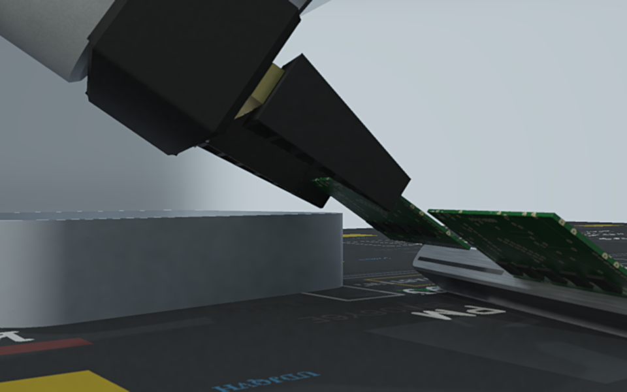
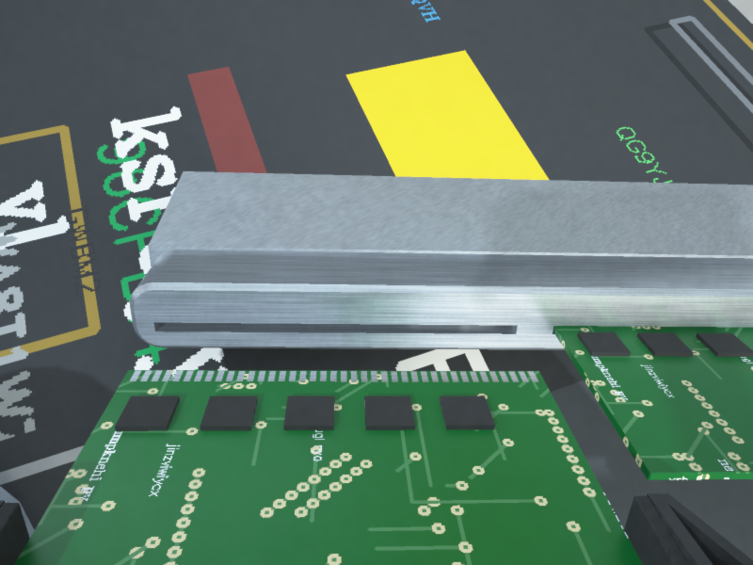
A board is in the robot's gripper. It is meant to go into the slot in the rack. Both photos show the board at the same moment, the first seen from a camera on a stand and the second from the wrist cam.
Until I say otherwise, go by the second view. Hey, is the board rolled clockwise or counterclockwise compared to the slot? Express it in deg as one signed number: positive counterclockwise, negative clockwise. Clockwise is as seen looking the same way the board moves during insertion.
0

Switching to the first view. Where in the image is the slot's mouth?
[456, 264]

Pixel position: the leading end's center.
[426, 243]

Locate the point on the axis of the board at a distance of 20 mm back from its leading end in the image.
[394, 219]

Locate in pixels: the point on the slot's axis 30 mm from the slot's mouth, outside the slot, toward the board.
[407, 229]

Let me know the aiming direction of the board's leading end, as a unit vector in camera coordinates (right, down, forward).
[0.79, 0.57, 0.24]

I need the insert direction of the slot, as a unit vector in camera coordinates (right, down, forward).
[0.79, 0.56, 0.24]

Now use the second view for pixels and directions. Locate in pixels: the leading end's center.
[338, 373]

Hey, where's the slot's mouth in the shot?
[339, 328]

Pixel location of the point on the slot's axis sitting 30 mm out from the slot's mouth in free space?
[338, 411]

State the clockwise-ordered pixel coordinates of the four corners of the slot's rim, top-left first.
[159, 322], [512, 325], [511, 334], [160, 331]

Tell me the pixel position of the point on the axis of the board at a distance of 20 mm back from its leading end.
[337, 440]

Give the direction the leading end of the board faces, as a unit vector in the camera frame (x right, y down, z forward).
[-0.05, -0.43, 0.90]

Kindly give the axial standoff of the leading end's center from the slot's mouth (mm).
18.1

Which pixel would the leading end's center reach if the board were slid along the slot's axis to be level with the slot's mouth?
[338, 328]

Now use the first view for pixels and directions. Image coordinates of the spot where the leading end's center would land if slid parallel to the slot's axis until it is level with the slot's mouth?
[456, 264]

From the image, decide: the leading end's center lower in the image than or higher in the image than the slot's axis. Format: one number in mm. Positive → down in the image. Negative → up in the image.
-0.1
